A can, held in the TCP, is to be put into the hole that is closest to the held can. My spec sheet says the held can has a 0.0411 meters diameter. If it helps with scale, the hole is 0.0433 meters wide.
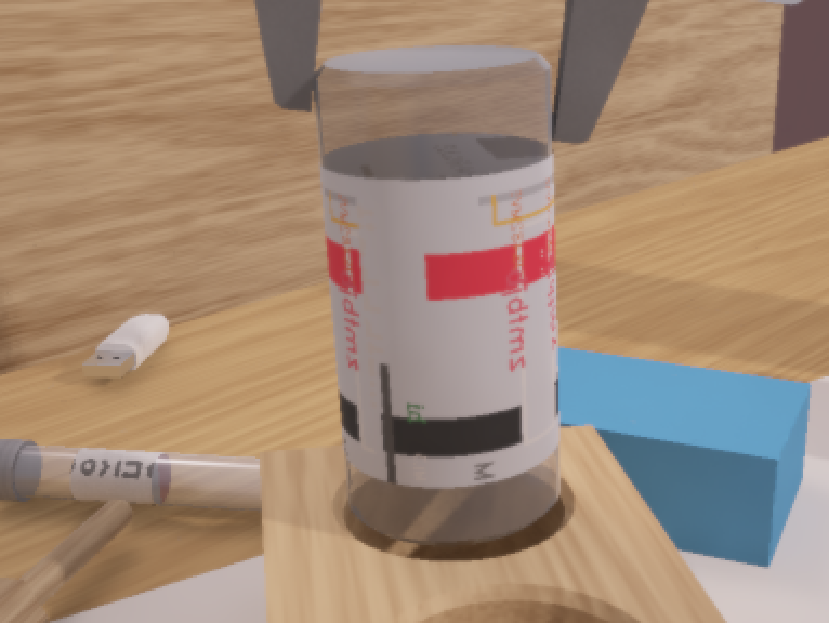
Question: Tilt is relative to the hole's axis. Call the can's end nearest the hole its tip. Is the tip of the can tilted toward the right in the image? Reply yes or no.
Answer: yes
